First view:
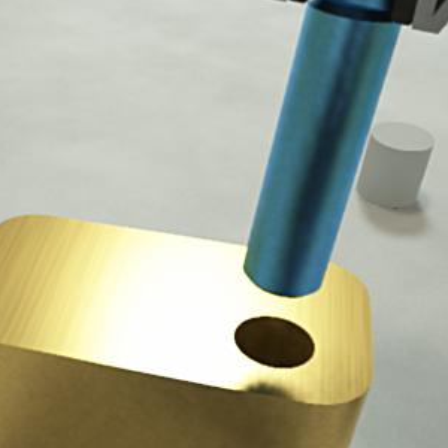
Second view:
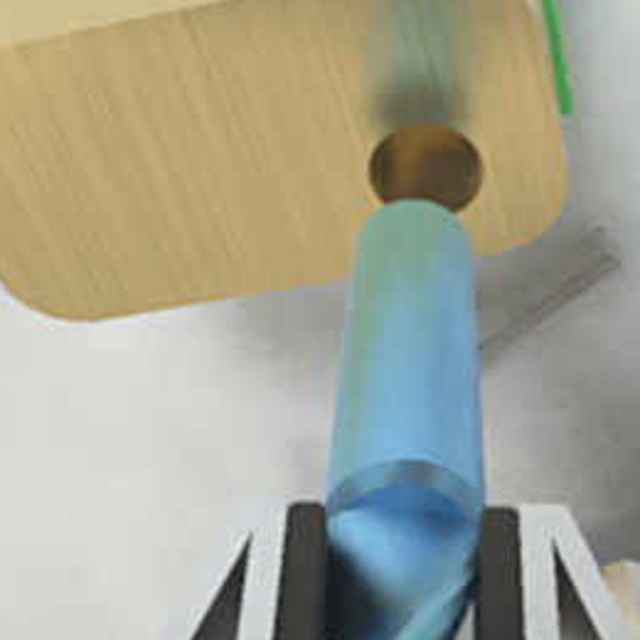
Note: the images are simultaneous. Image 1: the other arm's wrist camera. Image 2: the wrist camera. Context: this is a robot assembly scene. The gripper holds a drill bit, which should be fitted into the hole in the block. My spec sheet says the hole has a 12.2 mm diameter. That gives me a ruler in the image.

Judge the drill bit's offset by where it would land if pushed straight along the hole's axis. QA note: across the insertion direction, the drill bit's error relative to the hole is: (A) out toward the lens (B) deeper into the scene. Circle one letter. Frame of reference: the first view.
A

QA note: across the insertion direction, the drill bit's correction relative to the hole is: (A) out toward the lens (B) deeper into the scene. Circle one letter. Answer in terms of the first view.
B

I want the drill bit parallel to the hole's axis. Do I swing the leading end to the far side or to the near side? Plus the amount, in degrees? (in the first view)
8° to the far side

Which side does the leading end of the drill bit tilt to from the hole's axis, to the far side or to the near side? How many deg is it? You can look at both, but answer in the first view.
8° to the near side

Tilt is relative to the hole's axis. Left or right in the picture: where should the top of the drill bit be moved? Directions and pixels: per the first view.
Left

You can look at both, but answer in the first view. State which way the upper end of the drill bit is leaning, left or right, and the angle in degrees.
Right, 2 degrees
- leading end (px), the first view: [279, 281]
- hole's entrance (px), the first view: [273, 341]
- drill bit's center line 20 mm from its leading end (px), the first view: [316, 150]
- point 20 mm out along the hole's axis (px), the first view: [299, 231]
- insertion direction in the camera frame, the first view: [-0.02, 0.79, 0.62]
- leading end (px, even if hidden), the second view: [413, 246]
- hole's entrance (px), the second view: [426, 173]
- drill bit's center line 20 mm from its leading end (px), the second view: [409, 367]
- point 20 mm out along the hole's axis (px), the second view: [421, 297]
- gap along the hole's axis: 1.15 cm
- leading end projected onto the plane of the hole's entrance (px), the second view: [416, 179]
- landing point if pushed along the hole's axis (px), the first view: [265, 342]
